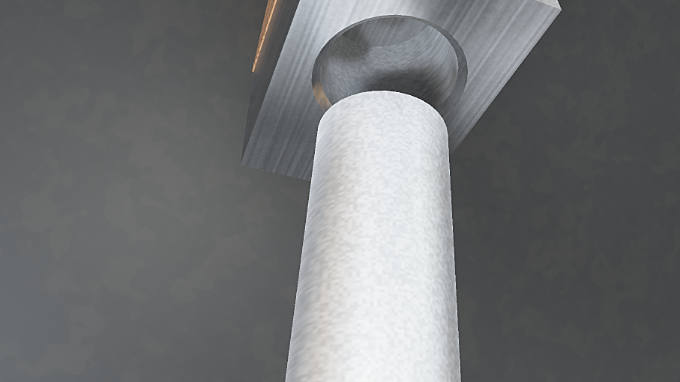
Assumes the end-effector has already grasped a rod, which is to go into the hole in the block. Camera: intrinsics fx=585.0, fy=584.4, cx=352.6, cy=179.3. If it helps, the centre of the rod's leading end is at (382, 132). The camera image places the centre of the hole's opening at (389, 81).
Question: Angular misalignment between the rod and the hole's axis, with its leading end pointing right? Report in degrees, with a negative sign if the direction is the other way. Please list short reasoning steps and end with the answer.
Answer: Leading end at (382, 132)
50 mm back along its center line: (375, 323)
If it were straight, that would be at (395, 318)
The difference has a component of 21.3 px left
At about 5.21 px/mm, that's 21.3 / 5.21 = 4.1 mm
Its rear end leans asin(4.1 / 50) = 5° that way, so its leading end points right
So: 5

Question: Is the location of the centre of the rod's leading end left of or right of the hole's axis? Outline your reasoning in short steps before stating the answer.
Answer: Leading end at (382, 132), hole at (389, 81)
Gap along the axis ≈ 8.0 mm
Pushed straight in, it lands at (380, 109)
Its miss has a component of 10.8 px left
Scale that way ≈ 4.03 px/mm
Offset = 10.8 / 4.03 = 2.7 mm
So: left

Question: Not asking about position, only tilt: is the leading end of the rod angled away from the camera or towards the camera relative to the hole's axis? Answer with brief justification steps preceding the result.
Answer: Leading end at (382, 132)
50 mm back along its center line: (375, 323)
If it were straight, that would be at (395, 318)
The difference has a component of 4.5 px away from the camera
At about 2.4 px/mm, that's 4.5 / 2.4 = 1.9 mm
Its rear end leans asin(1.9 / 50) = 2° that way, so its leading end points towards the camera
So: towards

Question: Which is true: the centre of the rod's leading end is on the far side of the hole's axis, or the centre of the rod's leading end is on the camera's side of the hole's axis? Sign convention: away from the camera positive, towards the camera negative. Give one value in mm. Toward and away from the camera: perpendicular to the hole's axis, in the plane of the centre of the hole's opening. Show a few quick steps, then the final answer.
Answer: Leading end at (382, 132), hole at (389, 81)
Gap along the axis ≈ 8.0 mm
Pushed straight in, it lands at (380, 109)
Its miss has a component of 27.2 px away from the camera
Scale that way ≈ 3.03 px/mm
Offset = 27.2 / 3.03 = 9.0 mm
So: 9.0
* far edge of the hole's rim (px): (392, 130)
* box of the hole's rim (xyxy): [320, 22, 458, 130]
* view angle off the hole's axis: 40°
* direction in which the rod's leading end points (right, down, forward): [0.06, -0.79, 0.61]
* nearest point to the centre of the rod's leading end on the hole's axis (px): (391, 104)
